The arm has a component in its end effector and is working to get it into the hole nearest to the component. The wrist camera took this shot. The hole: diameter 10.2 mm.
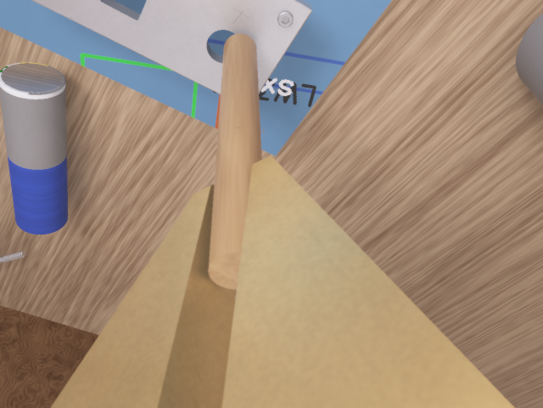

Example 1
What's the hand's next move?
Move the component 5 mm left. Then slide it straight in.
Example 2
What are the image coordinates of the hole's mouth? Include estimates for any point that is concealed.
(224, 47)
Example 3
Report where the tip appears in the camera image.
(240, 49)
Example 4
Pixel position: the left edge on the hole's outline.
(206, 45)
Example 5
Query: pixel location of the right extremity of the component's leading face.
(256, 51)
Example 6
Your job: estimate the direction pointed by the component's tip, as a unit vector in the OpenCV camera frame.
[-0.04, -0.68, 0.73]
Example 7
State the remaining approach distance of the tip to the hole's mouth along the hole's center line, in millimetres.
1 mm
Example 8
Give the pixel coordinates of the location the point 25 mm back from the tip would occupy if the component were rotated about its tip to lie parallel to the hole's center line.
(238, 93)
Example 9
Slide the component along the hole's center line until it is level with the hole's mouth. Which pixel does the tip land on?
(240, 47)
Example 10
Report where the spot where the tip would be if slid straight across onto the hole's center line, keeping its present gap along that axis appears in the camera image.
(223, 49)
